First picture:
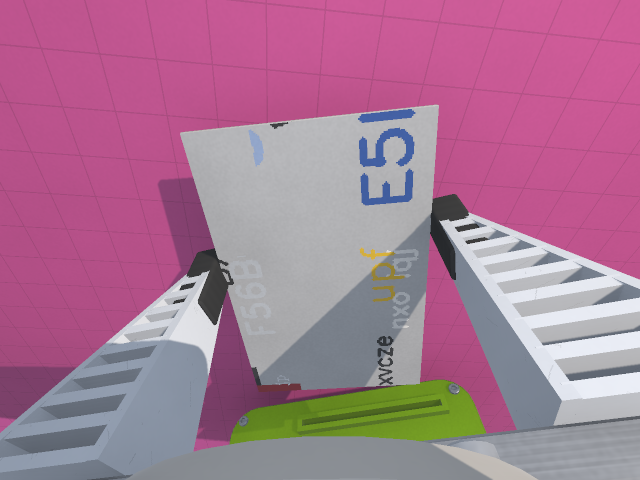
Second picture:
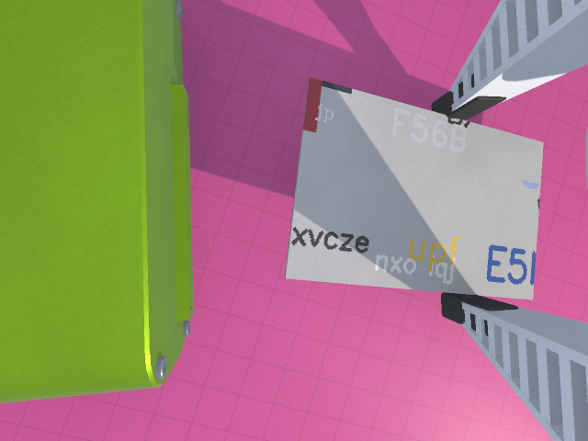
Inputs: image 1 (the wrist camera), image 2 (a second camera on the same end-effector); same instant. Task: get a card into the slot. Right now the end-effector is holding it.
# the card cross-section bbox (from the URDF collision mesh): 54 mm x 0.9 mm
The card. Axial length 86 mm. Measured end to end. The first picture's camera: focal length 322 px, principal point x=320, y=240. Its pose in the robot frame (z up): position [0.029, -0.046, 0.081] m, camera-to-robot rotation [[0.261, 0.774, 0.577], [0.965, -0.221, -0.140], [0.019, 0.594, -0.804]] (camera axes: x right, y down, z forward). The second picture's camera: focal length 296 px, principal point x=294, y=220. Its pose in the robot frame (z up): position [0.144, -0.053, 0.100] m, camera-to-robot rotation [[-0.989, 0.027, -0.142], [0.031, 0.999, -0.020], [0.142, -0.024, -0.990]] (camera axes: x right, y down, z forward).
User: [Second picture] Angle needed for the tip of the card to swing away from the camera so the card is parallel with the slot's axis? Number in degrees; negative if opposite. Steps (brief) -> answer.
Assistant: If it were straight, the card would be seen about 99° from end-on
It's seen about 105° from end-on
Its back end leans 105 - 99 = 6° farther from the camera, so its tip points closer to the camera
Answer: +6
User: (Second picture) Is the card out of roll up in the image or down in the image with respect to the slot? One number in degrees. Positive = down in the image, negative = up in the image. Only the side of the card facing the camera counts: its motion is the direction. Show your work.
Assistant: Across its tip, its midline runs from x=285, y=272 to x=308, y=82
Matched to the slot, that would run from x=284, y=272 to x=309, y=81
So it's rolled about 1° up in the image
Answer: -1
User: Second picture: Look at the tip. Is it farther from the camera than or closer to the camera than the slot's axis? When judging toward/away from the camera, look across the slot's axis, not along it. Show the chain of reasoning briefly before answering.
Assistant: The second picture: tip at x=297, y=175, slot at x=188, y=202
The first picture: tip at x=337, y=387, slot at x=369, y=412
Let g be the gap along the axis, d the offset away from the second picture's camera, and s the offset downward in the second picture
s ≈ -6.7 mm
In the second picture it looks 27.2 mm out along the axis: 0.98 g + 0.2 d + 0.01 s = 27.2
In the first picture it looks 10.4 mm out along the axis: 0.43 g + 0.9 d - 0.09 s = 10.4
Solving: g = 28.4 mm, d = -2.7 mm
Answer: Closer
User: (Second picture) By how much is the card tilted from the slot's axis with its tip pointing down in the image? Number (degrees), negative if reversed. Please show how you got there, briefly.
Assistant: Tip at x=297, y=175
50 mm back along its center line: x=451, y=204
If it were straight, that would be at x=468, y=174
The difference has a component of 29.4 px down in the image
At about 3.37 px/mm, that's 29.4 / 3.37 = 8.7 mm
Its back end leans asin(8.7 / 50) = 10° that way, so its tip points up in the image
Answer: -10
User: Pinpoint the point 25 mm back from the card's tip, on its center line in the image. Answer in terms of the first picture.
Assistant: x=331, y=333
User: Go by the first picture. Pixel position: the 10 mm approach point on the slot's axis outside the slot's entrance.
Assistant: x=364, y=400
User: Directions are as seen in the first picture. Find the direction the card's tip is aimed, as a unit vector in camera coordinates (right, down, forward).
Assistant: [0.10, 0.87, 0.48]
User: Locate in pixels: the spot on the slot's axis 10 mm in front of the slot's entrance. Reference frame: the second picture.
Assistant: x=227, y=202
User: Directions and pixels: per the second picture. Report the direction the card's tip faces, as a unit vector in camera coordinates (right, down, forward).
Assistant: [-0.95, -0.14, -0.26]
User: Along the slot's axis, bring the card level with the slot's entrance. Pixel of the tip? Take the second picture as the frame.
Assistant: x=185, y=176
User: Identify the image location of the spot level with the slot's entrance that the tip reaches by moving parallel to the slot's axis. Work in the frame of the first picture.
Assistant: x=354, y=424
